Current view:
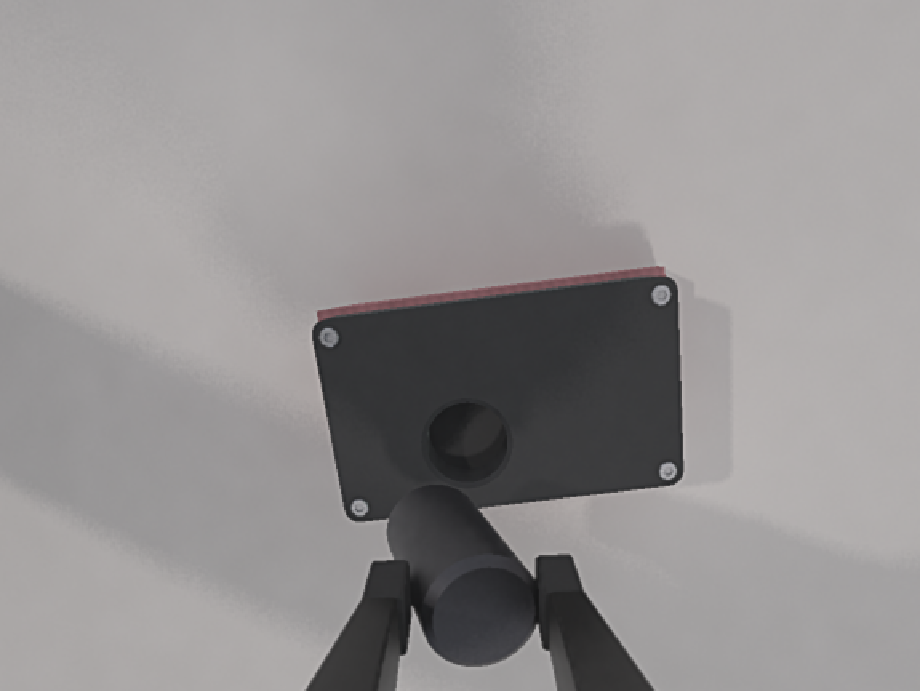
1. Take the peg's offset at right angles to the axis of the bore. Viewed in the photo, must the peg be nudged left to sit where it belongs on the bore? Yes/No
No
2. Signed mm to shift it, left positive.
-9.0 mm
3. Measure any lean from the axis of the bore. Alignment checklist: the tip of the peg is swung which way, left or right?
left
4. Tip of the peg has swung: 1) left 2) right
1
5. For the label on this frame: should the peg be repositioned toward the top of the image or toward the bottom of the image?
Top
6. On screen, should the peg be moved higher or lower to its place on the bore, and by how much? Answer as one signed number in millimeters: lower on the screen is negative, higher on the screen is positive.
+12.7 mm
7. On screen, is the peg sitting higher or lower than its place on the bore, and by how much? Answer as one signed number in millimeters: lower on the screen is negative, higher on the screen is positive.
-12.7 mm
